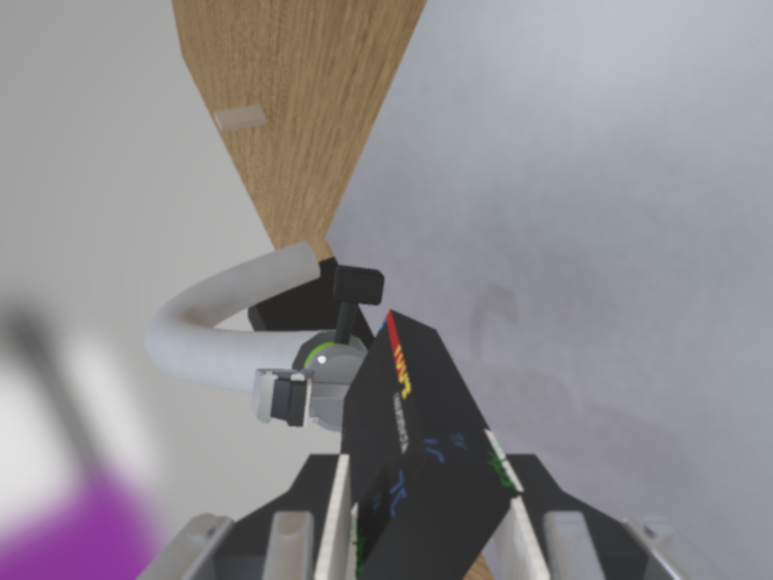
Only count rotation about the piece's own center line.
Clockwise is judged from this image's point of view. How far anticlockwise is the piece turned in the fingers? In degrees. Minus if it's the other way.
-27

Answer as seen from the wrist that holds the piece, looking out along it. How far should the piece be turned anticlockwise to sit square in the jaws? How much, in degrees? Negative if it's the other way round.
27

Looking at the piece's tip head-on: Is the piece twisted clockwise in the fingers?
no

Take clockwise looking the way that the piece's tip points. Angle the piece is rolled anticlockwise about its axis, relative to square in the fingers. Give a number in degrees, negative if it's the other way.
-27
